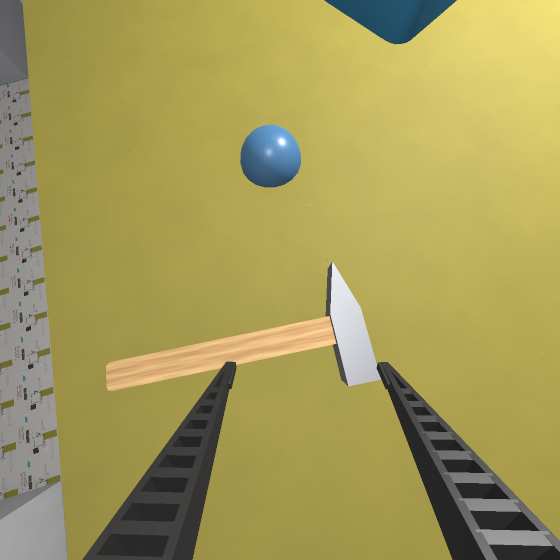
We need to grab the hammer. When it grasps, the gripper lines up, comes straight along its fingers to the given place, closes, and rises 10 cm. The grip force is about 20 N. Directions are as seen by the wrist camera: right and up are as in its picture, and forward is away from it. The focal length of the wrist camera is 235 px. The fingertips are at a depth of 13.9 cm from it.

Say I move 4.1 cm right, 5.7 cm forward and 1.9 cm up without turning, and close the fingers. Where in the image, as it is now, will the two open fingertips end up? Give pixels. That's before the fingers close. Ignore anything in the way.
(298, 317) and (398, 317)

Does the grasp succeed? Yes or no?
No
